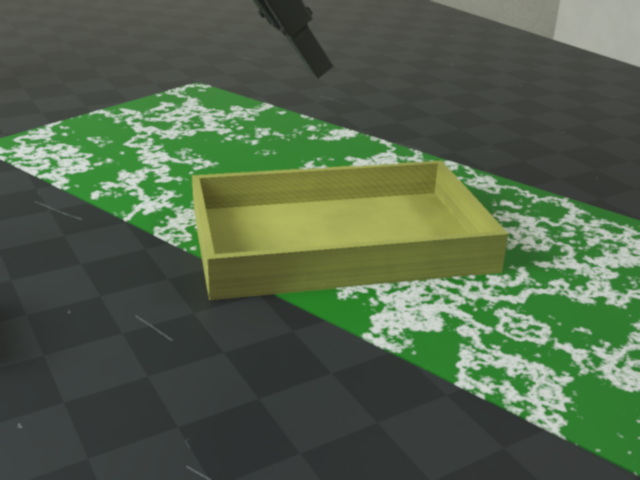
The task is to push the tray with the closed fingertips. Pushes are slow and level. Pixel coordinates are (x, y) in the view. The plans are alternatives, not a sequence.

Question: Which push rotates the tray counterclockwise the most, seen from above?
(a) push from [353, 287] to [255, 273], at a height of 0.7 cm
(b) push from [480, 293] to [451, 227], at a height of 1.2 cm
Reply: (b)

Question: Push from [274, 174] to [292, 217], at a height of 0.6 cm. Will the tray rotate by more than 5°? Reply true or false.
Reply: true

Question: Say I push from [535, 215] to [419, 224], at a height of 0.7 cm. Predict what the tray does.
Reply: It slides along with almost no turn.

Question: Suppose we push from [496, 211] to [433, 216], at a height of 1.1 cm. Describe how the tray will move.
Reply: It slides along with almost no turn.

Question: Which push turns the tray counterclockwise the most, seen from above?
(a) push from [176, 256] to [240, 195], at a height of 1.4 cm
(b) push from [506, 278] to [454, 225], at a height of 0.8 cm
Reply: (b)

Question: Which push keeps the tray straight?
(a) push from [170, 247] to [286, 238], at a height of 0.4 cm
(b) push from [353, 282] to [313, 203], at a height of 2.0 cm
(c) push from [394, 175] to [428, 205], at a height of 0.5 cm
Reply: (a)

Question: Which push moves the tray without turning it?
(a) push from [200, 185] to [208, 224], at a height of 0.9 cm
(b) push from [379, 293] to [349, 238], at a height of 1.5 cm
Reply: (b)
